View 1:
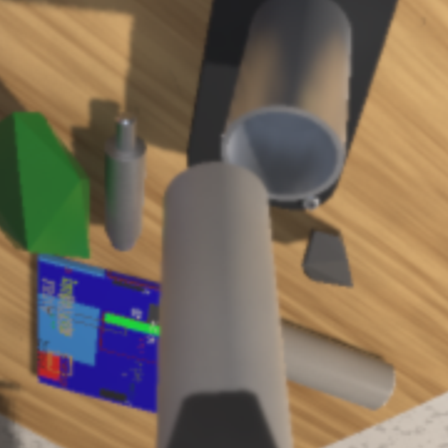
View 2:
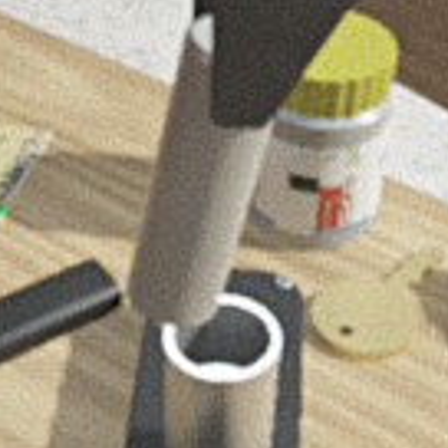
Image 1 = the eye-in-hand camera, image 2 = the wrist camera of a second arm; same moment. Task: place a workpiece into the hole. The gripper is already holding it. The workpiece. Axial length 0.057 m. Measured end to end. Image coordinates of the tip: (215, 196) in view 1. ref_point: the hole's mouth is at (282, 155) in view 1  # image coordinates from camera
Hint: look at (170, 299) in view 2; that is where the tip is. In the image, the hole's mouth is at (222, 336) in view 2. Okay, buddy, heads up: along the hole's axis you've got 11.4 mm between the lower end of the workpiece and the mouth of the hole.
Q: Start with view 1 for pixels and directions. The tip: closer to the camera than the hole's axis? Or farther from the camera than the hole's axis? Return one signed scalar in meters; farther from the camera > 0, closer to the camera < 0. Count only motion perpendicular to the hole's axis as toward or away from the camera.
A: 0.0022

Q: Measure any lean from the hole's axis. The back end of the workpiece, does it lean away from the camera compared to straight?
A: No

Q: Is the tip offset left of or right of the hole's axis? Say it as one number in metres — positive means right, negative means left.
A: -0.0101

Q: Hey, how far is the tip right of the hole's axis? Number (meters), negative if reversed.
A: -0.0101

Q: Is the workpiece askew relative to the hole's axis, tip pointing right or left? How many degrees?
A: 10.3° left

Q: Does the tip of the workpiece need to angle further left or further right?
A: Further right
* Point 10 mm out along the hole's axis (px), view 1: (276, 193)
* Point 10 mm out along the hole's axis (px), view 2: (224, 299)
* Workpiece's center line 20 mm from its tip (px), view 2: (192, 217)
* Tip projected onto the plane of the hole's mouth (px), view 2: (169, 341)
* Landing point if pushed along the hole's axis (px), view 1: (225, 153)
